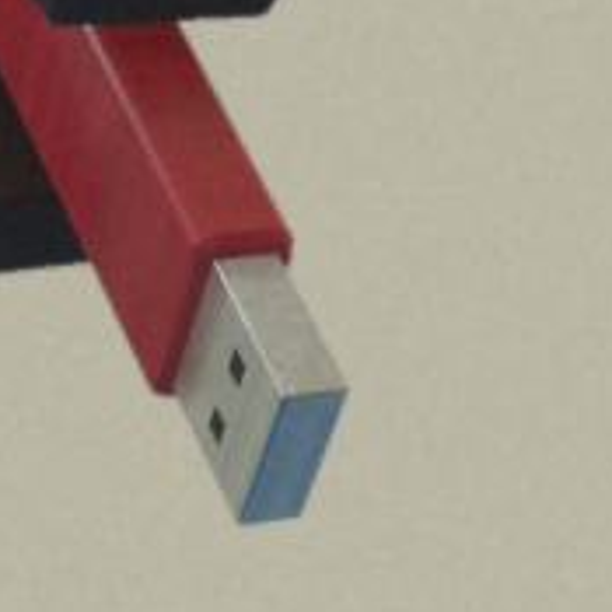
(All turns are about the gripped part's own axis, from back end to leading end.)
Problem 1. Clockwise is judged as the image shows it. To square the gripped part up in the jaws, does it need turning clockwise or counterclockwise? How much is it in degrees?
10 degrees clockwise

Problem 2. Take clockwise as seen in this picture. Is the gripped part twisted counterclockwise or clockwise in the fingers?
counterclockwise

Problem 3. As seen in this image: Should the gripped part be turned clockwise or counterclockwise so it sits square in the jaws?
clockwise
